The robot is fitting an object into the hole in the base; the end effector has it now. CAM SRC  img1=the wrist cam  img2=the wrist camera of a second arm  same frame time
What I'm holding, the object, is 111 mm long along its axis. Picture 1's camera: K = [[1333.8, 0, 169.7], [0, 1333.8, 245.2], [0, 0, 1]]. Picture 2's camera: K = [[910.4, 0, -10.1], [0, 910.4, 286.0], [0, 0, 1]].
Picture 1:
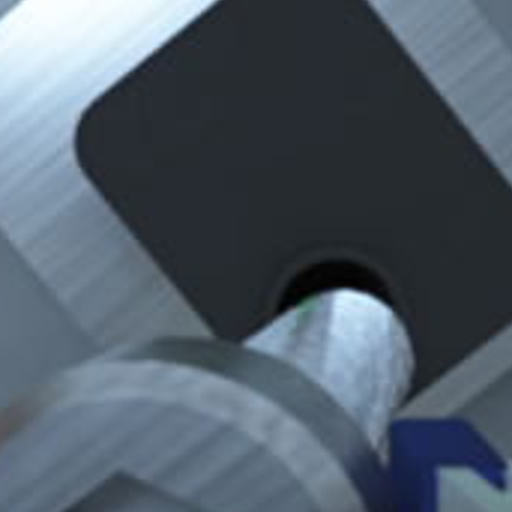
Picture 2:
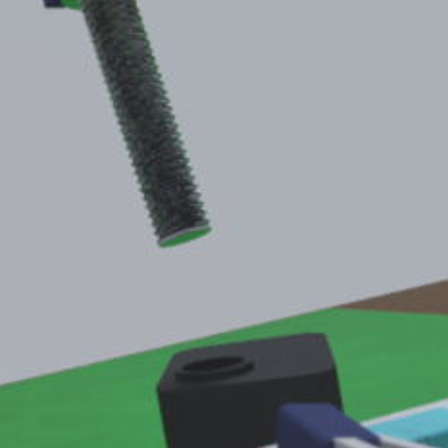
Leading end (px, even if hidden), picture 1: (344, 357)
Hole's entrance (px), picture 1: (336, 319)
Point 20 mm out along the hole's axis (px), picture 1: (351, 339)
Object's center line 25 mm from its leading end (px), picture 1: (321, 385)
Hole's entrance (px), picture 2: (212, 364)
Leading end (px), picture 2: (185, 238)
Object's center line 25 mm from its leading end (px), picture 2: (163, 171)
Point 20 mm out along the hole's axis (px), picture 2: (202, 306)
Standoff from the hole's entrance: 43.7 mm
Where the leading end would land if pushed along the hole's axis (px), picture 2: (207, 362)
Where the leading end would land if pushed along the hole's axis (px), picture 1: (312, 308)
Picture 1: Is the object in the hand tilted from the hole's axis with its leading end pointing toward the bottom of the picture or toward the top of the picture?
Down
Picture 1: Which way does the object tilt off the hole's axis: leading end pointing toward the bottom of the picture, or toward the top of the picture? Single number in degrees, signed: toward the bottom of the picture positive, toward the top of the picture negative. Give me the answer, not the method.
2.8
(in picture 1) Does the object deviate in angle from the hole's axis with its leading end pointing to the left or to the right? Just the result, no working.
Right
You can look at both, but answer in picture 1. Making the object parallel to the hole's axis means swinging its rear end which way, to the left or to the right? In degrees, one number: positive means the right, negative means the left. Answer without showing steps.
14.0
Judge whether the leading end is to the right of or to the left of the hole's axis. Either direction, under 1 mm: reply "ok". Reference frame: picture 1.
Left
